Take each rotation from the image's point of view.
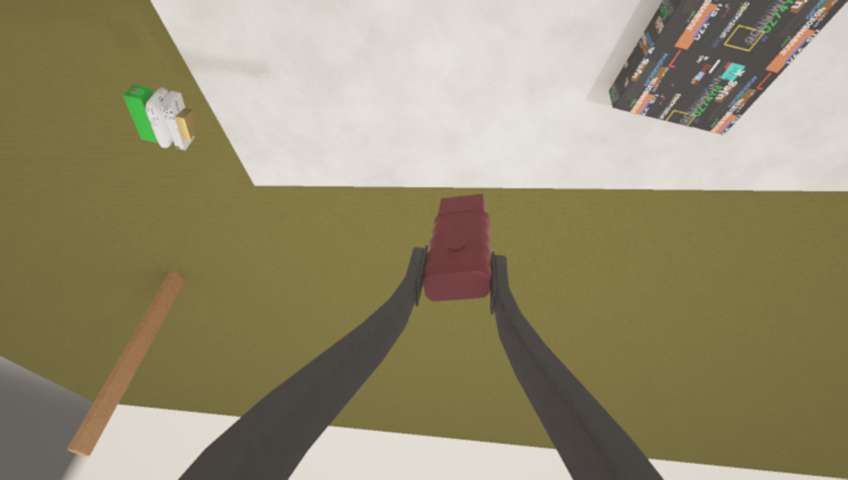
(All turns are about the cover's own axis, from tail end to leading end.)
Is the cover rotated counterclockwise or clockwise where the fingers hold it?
counterclockwise
